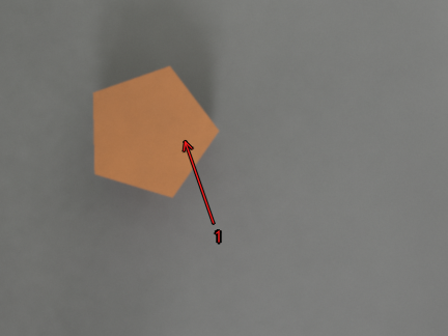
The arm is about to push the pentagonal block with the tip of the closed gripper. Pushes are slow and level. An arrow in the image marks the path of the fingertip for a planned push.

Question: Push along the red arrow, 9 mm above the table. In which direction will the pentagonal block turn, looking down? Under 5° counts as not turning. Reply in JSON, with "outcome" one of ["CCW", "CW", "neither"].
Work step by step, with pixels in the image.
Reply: The push goes from [213, 223] to [185, 141].
In the image, it goes mostly up.
The center of mass is at [150, 132].
The push's line passes right of the center of mass.
Pushing up, right of the center of mass, turns it counterclockwise.
Answer: {"outcome": "CCW"}
